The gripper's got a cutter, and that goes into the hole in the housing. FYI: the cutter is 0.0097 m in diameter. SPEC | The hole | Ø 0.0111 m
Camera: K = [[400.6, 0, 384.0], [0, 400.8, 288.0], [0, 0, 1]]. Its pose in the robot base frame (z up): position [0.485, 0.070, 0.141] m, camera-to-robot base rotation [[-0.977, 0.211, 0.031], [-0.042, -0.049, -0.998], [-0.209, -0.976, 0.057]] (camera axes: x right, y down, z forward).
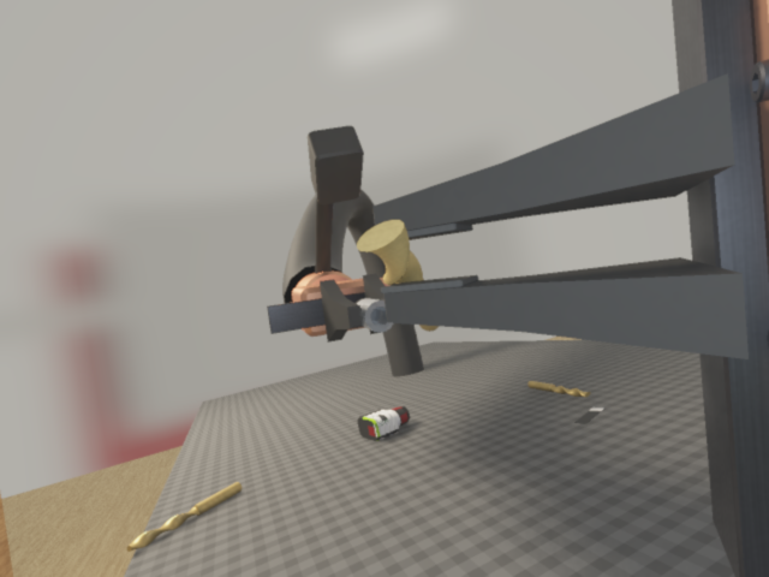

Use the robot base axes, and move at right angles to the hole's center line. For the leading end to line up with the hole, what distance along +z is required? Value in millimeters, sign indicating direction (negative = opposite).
-3

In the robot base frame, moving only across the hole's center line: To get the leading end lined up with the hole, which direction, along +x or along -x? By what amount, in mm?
+x, 3 mm

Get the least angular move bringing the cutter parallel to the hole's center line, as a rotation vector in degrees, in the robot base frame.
[-20, -3, 27]

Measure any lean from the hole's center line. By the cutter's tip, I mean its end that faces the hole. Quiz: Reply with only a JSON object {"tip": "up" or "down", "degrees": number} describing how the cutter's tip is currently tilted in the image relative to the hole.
{"tip": "down", "degrees": 7}

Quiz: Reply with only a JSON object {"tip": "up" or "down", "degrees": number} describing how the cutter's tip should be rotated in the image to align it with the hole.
{"tip": "up", "degrees": 7}

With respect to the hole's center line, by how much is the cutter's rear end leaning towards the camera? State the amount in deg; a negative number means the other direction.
33

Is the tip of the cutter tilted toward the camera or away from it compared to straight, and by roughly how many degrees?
Away from the camera, 33°

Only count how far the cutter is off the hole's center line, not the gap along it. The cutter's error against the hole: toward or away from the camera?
Away

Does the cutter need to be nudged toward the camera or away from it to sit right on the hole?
Toward it

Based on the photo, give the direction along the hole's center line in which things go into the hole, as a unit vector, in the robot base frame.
[0.34, -0.93, 0.14]

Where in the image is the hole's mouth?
(380, 316)

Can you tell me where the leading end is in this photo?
(429, 320)

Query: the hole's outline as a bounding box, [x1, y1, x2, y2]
[370, 306, 389, 326]

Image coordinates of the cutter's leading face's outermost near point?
(420, 318)

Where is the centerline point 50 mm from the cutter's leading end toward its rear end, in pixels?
(414, 294)

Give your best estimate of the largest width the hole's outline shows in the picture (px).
20 px

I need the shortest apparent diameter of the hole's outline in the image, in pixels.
19 px

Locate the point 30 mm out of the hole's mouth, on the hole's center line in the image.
(399, 321)

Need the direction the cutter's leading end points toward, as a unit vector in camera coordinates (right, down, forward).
[0.20, 0.23, 0.95]

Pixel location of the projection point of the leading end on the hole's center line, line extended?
(425, 328)

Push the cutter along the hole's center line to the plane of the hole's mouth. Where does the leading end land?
(383, 310)
